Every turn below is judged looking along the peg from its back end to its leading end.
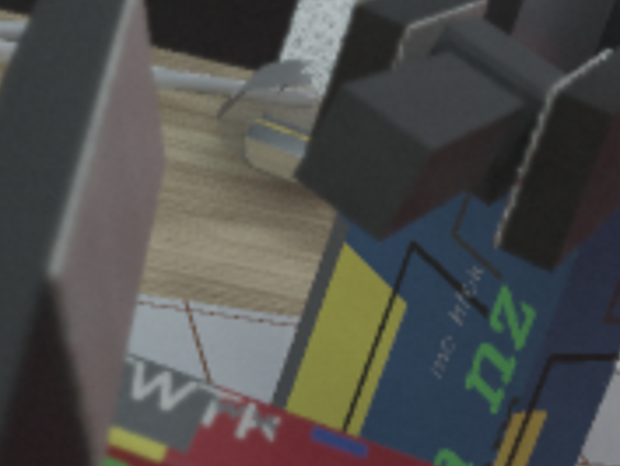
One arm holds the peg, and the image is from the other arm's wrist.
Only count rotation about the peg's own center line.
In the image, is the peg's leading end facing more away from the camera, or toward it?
Toward
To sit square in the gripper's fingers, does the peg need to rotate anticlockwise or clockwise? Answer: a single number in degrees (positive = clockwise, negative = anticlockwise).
10.3
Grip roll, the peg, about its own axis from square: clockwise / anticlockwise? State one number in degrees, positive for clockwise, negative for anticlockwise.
-10.3
